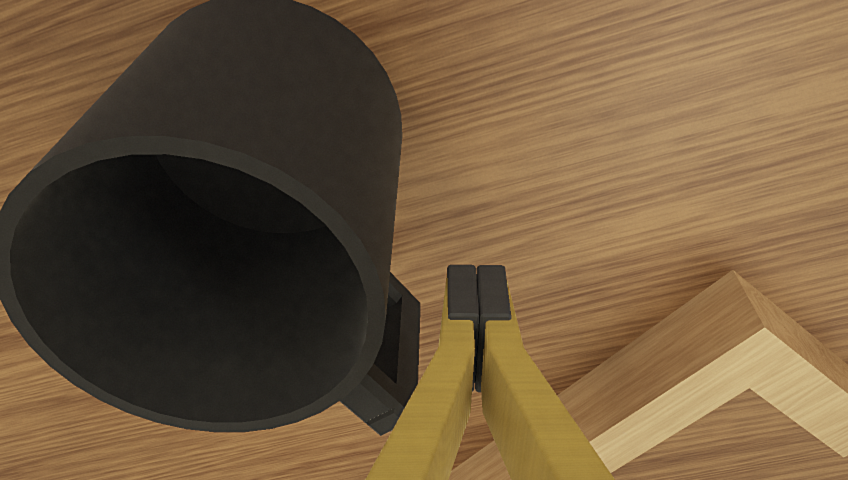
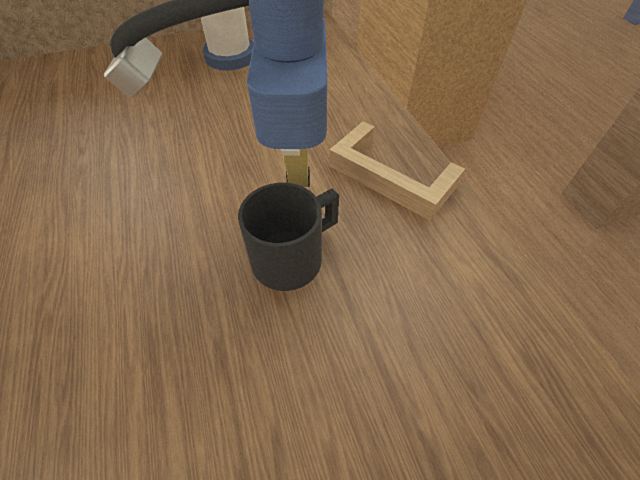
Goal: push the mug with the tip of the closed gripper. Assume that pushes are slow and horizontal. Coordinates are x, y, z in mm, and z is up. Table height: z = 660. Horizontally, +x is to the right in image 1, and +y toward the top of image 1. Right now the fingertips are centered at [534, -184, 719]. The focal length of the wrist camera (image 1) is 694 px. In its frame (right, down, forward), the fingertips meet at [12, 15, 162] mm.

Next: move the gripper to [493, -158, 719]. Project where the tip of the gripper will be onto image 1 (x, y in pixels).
[287, 209]

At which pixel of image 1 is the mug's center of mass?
[261, 204]

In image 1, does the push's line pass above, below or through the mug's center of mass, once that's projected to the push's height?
Above it

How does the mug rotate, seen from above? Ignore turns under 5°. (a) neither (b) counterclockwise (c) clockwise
b
